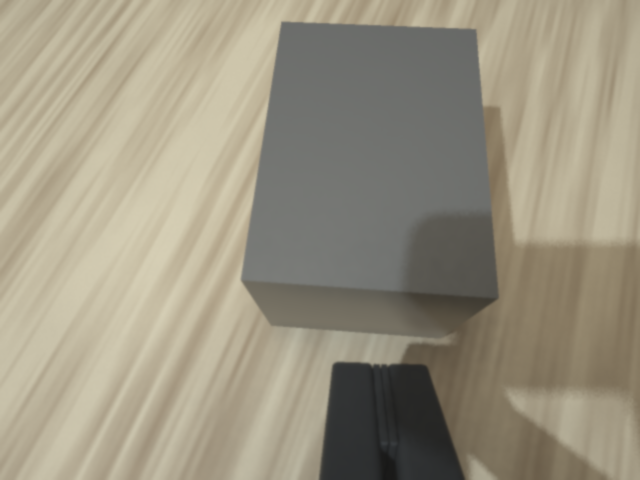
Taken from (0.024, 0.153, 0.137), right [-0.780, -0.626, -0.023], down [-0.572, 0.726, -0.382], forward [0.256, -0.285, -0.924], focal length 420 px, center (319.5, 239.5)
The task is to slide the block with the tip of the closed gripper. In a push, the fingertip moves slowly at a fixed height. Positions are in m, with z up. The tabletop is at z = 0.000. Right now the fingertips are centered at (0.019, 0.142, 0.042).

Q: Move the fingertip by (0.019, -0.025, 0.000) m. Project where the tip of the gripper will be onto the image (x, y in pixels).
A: (372, 251)

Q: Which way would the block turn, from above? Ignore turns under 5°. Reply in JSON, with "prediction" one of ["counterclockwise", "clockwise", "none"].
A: {"prediction": "none"}

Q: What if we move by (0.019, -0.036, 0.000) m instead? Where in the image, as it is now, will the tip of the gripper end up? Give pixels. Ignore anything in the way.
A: (400, 220)
